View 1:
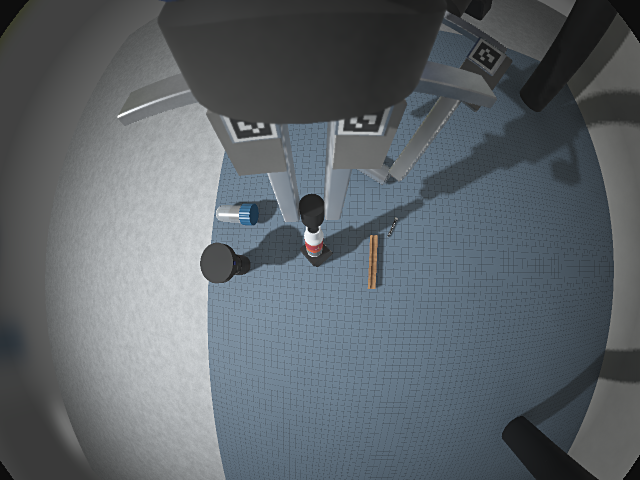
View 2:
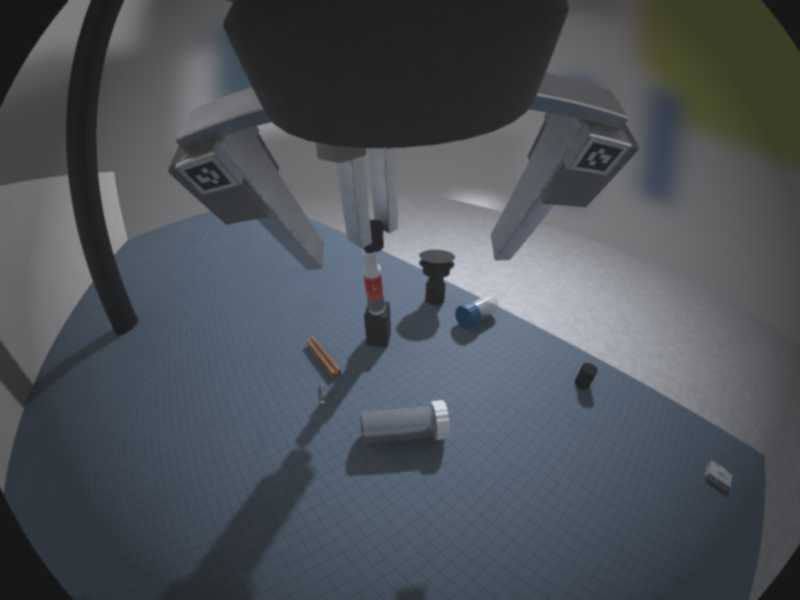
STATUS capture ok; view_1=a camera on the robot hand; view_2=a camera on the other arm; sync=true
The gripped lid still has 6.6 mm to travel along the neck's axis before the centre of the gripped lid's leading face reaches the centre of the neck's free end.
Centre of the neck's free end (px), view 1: (313, 227)
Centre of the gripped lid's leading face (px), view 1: (312, 217)
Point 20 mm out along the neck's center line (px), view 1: (312, 217)
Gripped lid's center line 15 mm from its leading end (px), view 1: (311, 208)
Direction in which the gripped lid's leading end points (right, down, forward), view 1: [0.01, 0.28, 0.96]
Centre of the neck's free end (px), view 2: (369, 251)
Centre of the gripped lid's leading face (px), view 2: (373, 246)
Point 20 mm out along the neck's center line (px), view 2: (367, 230)
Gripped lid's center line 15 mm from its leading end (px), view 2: (372, 231)
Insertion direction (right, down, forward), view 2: [0.00, 0.73, 0.68]
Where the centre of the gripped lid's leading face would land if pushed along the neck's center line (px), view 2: (374, 253)
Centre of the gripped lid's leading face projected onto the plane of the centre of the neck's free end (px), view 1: (312, 220)
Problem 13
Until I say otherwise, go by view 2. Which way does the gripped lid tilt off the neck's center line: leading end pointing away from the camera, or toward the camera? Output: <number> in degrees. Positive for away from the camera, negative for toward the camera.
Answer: 1
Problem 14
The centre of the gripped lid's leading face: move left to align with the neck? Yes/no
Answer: Yes
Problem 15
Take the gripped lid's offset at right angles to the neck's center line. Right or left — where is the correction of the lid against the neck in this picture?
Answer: Left
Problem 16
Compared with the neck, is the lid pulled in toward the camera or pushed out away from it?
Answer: Pulled in
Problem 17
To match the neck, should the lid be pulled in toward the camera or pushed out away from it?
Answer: Pushed out
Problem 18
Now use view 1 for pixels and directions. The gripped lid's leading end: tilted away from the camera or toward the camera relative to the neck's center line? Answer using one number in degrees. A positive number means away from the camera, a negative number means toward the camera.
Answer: -2
